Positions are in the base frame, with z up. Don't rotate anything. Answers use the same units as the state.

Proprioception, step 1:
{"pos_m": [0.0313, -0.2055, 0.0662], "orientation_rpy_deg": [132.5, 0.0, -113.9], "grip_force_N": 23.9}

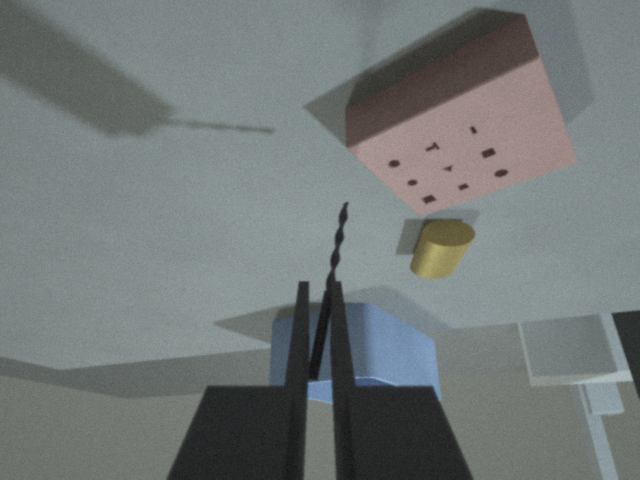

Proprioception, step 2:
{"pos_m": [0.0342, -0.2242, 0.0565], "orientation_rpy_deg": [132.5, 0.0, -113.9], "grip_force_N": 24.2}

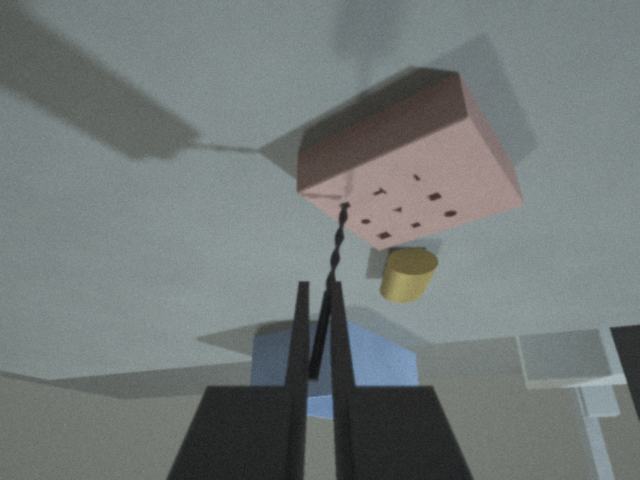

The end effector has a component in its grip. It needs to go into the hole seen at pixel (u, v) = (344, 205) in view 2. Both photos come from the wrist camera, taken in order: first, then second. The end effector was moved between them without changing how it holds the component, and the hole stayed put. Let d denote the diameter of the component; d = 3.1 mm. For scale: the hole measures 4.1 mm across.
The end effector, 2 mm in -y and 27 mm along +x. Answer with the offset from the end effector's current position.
[0.0270, -0.0020, 0.0000]
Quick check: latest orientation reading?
[132.5, 0.0, -113.9]
